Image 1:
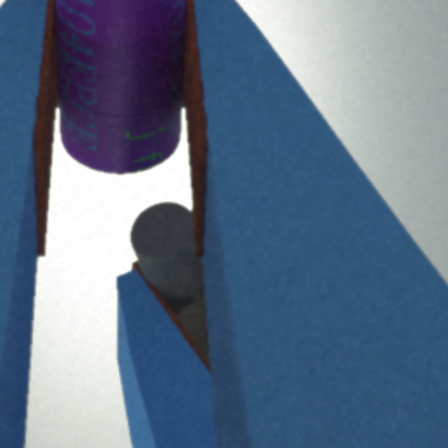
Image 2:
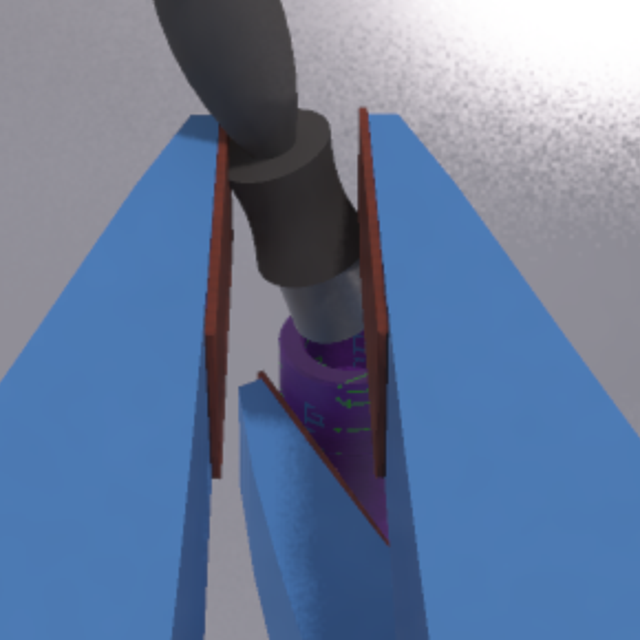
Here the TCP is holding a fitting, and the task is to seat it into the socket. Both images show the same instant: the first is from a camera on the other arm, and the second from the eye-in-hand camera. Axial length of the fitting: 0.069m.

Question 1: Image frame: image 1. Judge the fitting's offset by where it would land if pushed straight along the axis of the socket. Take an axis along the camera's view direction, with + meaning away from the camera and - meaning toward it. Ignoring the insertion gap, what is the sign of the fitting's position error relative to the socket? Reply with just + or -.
-
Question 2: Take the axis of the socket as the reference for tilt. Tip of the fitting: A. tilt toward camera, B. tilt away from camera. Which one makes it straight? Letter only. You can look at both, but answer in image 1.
B
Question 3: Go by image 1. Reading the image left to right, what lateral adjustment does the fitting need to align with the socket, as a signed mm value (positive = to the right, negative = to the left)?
-6.1 mm
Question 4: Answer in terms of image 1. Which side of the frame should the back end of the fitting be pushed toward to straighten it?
Left
